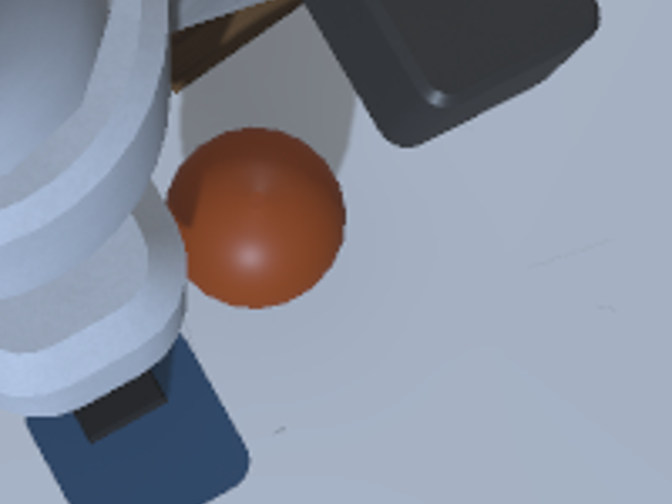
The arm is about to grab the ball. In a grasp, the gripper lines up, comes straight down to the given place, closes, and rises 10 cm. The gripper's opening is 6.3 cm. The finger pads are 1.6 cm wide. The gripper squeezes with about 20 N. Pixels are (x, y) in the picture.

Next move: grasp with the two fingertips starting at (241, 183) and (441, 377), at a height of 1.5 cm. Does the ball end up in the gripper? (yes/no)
no
